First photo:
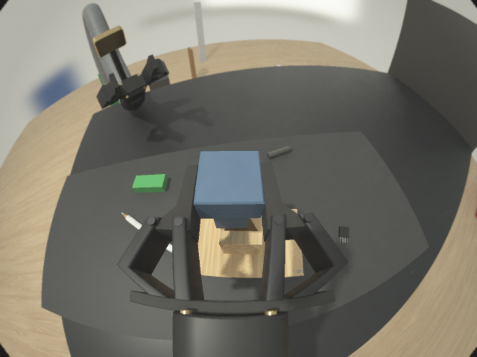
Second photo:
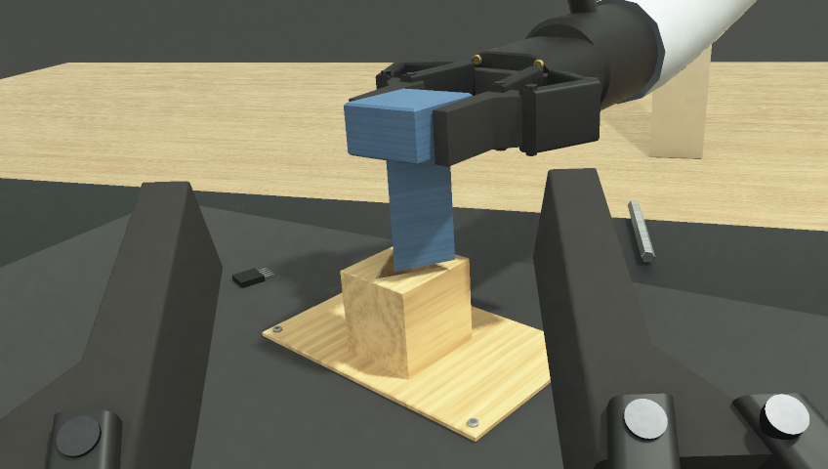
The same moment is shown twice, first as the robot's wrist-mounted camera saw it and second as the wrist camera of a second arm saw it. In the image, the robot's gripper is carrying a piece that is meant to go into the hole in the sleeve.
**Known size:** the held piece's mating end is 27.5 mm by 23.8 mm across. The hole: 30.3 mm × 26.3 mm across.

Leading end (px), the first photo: (231, 219)
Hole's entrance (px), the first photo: (241, 221)
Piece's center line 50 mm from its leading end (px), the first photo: (230, 192)
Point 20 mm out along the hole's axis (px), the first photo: (241, 212)
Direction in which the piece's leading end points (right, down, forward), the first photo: [-0.02, 0.57, 0.82]
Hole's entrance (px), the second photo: (405, 264)
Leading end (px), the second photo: (418, 259)
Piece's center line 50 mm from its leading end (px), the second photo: (411, 146)
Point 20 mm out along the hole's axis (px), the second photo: (402, 222)
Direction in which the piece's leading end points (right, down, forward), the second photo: [0.06, 0.94, 0.33]
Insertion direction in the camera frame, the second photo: [0.06, 0.92, 0.38]
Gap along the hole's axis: 4.3 mm
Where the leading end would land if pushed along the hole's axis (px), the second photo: (419, 268)
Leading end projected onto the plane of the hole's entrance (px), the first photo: (232, 221)

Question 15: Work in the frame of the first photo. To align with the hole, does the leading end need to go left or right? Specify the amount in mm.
Right, 8.4 mm

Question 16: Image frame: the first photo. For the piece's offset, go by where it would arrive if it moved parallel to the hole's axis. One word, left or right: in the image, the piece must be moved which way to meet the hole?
right

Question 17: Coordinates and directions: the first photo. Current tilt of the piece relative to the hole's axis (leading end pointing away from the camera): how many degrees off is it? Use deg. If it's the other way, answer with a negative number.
2

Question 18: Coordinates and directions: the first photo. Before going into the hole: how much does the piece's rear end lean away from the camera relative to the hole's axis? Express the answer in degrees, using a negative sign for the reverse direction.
-2

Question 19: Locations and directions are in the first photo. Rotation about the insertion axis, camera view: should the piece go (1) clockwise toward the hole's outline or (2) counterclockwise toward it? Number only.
1

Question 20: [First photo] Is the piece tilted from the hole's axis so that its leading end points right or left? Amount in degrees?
Left, 2°

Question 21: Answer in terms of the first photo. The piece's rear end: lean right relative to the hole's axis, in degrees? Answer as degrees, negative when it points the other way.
2

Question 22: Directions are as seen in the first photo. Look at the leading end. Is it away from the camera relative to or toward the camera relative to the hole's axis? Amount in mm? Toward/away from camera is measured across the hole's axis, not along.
Away, 0.8 mm
